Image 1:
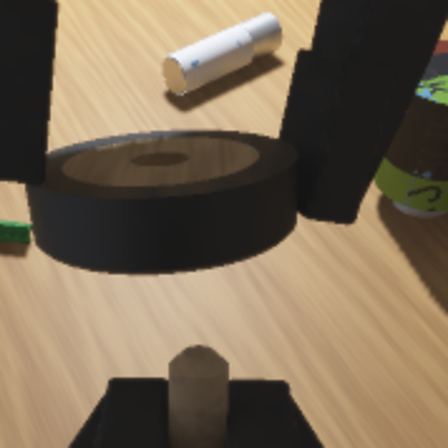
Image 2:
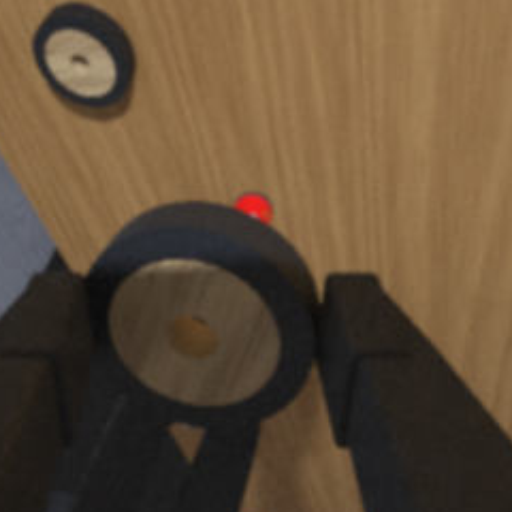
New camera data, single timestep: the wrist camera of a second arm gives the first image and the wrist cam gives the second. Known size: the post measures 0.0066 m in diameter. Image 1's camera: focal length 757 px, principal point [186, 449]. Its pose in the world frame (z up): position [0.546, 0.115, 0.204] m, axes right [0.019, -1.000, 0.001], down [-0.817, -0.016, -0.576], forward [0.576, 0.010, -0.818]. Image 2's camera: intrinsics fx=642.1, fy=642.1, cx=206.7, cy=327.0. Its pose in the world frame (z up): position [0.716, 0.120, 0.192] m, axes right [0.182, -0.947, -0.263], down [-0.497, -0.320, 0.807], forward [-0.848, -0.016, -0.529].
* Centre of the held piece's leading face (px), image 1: [165, 229]
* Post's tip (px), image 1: [199, 351]
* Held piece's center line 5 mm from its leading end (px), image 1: [162, 192]
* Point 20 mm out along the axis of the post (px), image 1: [202, 155]
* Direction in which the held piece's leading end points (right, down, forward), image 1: [0.06, 0.83, 0.56]
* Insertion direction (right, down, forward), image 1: [-0.01, 0.85, 0.52]
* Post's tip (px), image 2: [193, 423]
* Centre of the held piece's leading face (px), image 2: [207, 304]
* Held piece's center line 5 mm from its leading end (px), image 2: [199, 322]
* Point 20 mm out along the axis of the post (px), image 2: [170, 504]
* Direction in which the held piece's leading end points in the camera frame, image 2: [0.24, -0.56, 0.80]
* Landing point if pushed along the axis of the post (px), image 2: [212, 289]
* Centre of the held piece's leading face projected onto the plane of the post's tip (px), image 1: [165, 264]
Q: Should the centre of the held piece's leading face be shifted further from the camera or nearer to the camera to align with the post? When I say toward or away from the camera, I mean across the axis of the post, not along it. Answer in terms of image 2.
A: Further
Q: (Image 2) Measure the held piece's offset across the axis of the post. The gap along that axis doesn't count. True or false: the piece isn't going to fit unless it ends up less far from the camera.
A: False
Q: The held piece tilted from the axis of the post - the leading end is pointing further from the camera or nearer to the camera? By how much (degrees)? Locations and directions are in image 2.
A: Nearer, 2 deg
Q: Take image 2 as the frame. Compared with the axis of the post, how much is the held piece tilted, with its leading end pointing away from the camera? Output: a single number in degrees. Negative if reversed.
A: -2
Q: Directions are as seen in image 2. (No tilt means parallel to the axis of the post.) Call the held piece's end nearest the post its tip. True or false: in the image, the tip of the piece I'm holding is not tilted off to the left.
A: True
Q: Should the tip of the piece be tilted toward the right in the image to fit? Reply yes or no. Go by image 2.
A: no
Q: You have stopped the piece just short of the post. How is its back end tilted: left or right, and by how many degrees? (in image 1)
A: Left, 4°
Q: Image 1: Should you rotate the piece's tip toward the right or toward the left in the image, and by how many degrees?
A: Toward the left, 4°
